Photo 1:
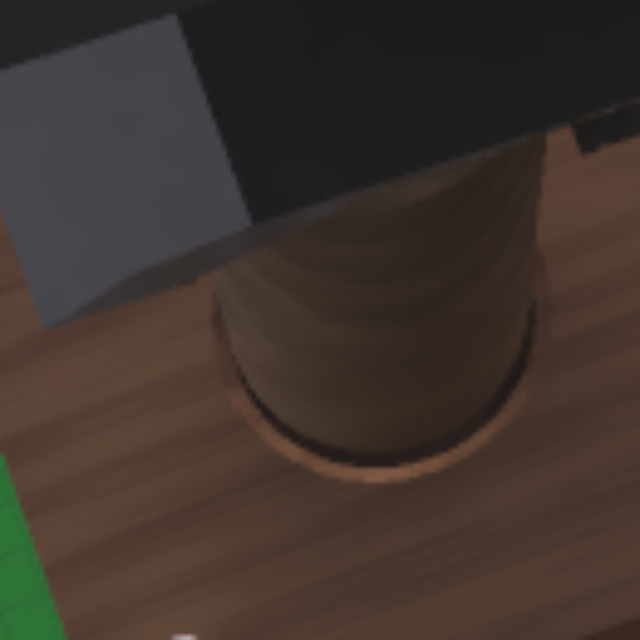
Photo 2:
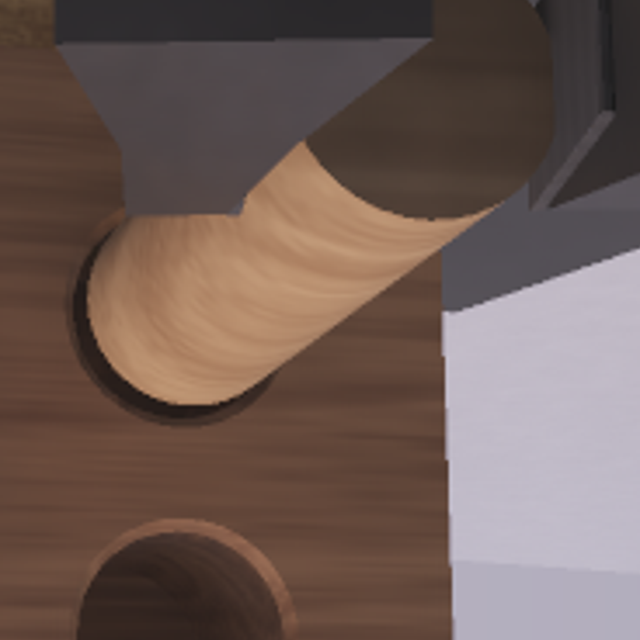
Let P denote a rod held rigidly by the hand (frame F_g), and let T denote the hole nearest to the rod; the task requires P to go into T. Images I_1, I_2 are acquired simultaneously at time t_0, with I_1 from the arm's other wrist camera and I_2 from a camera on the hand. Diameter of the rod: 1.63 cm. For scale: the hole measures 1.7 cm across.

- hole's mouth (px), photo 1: (380, 315)
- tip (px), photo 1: (376, 305)
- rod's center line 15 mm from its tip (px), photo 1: (369, 235)
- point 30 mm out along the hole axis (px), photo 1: (335, 176)
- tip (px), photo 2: (189, 303)
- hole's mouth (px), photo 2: (179, 311)
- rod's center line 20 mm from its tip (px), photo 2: (267, 229)
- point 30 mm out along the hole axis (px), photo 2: (320, 197)
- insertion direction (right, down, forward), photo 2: [-0.23, 0.11, 0.97]
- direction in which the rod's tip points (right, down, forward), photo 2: [-0.18, 0.12, 0.98]
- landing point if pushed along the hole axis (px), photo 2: (179, 311)
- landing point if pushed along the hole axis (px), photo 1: (379, 315)
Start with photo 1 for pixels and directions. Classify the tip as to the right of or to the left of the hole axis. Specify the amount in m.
0.0000 m
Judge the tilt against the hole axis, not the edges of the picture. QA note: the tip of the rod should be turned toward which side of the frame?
Right
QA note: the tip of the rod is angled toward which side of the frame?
Left
